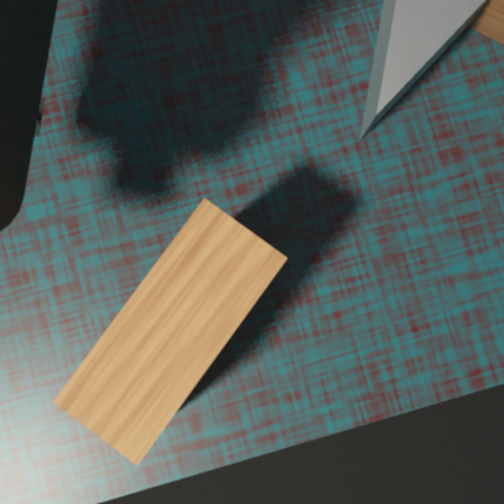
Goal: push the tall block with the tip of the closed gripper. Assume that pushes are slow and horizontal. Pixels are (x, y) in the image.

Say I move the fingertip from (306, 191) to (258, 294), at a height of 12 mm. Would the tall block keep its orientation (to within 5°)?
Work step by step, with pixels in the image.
In the image, it goes mostly down.
The center of mass is at (185, 324). Projected to the push's height, it's at (192, 322).
The push's line passes right of the center of mass.
Pushing down, right of the center of mass, turns it clockwise.
Answer: No
